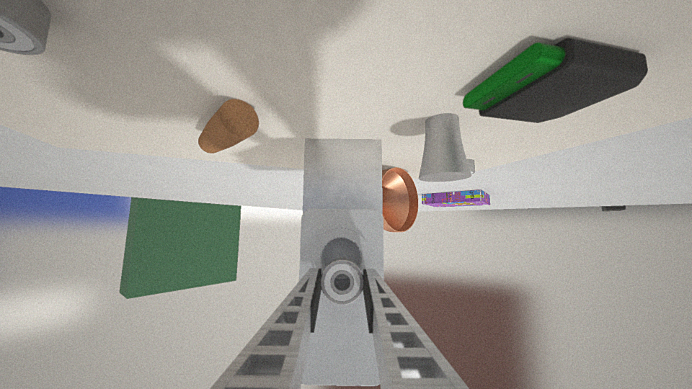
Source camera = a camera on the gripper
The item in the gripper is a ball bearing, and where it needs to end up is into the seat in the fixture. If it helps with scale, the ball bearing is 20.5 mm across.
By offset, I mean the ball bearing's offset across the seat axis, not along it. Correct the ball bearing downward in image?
No

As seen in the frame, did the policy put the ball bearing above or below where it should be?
Below

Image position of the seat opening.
[341, 258]

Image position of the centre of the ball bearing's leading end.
[342, 278]

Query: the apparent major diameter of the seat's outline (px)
41

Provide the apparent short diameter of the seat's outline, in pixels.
40

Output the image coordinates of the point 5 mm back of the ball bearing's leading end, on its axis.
[342, 280]

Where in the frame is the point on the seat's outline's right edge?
[361, 258]

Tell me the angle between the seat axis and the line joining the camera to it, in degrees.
7

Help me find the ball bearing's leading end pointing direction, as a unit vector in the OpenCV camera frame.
[0.00, 0.13, 0.99]

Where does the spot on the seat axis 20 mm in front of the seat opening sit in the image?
[341, 264]

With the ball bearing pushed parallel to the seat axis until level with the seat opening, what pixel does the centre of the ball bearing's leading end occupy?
[342, 277]
